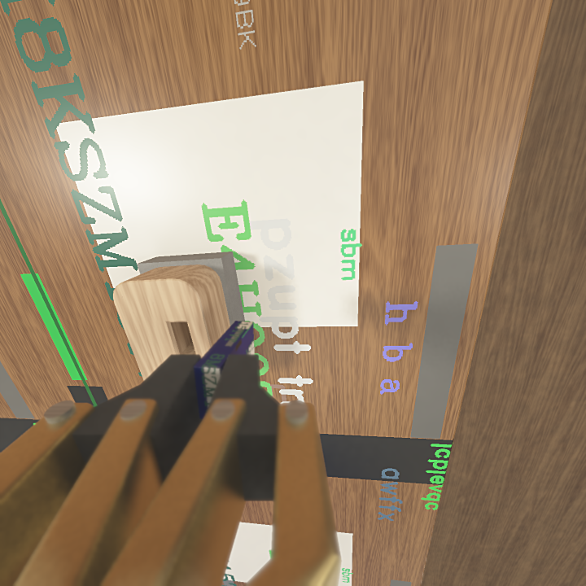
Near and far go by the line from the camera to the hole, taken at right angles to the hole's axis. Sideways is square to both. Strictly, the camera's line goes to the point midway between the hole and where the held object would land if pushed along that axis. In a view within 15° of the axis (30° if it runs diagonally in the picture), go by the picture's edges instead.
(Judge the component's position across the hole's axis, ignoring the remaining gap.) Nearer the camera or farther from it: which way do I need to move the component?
Farther from it.

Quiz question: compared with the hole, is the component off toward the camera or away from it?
Toward it

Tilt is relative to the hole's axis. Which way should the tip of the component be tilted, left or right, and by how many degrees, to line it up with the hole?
Left, 4 degrees

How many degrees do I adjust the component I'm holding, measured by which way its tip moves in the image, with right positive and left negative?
-4°

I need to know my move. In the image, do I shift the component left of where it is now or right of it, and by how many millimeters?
Left of it, 22 mm

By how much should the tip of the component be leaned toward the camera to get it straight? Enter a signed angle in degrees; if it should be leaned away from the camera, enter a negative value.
4°

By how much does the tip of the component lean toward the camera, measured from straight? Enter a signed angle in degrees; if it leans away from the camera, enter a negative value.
-4°

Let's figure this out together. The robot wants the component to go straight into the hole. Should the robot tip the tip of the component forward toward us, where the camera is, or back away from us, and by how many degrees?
Forward toward us, 4 degrees.

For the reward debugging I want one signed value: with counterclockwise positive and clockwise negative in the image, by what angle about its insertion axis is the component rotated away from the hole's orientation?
-5°

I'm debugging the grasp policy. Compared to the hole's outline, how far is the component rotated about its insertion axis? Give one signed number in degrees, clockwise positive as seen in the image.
5°
